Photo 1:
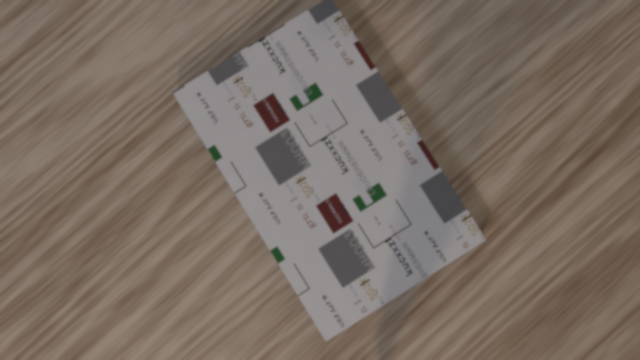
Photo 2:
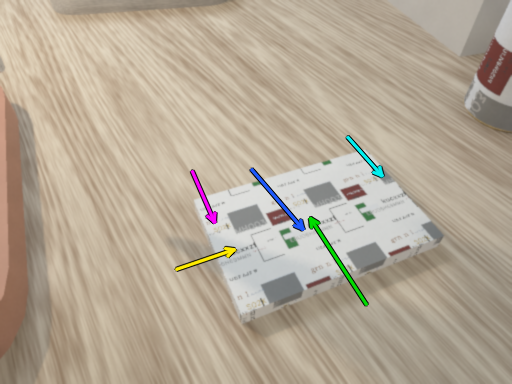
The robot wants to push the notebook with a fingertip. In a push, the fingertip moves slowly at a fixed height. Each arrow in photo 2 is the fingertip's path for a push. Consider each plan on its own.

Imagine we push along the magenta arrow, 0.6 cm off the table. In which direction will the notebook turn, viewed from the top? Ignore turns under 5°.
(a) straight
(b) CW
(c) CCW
c

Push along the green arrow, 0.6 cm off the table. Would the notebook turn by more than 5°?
No.

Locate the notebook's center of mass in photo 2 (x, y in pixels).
(313, 222)

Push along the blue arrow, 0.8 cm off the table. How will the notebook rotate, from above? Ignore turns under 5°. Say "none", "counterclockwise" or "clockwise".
counterclockwise
